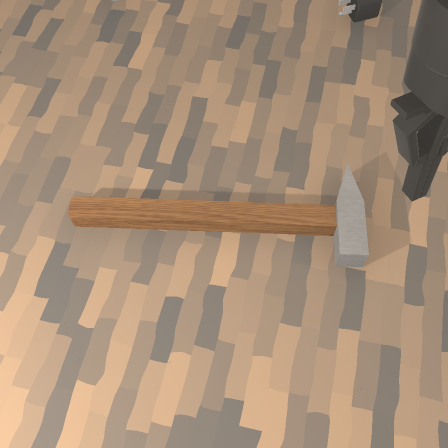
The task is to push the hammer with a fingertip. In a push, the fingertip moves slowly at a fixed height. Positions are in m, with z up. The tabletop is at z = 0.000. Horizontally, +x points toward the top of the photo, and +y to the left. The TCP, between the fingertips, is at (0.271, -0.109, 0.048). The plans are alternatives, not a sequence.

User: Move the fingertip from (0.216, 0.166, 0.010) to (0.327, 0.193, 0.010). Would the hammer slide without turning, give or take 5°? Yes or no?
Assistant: No

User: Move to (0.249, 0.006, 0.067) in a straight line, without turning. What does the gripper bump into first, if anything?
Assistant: Nothing

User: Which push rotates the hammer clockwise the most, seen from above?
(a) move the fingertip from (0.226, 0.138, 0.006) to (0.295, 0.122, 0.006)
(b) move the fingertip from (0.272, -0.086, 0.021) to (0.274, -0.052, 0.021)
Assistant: (a)

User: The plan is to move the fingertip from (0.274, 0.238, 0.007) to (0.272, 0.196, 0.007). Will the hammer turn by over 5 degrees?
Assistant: No

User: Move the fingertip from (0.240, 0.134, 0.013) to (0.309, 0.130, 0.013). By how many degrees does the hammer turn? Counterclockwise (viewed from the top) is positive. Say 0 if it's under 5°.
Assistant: -18

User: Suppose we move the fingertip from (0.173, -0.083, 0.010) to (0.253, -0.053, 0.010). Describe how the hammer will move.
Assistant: It slides, and turns counterclockwise by about 10° (seen from above).

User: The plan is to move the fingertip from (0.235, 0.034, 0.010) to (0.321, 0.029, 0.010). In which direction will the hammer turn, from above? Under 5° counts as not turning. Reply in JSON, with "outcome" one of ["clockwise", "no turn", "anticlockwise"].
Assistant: {"outcome": "clockwise"}

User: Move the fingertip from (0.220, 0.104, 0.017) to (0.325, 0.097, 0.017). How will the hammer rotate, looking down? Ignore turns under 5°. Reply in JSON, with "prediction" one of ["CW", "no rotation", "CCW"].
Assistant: {"prediction": "CW"}

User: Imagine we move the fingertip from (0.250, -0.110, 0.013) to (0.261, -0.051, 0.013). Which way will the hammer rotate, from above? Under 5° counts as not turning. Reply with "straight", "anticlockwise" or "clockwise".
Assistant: straight

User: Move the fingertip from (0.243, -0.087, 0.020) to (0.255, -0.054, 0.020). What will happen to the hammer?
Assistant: It slides along with almost no turn.

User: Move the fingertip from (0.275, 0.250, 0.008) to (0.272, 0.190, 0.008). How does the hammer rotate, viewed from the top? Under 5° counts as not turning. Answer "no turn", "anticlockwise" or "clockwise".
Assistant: no turn
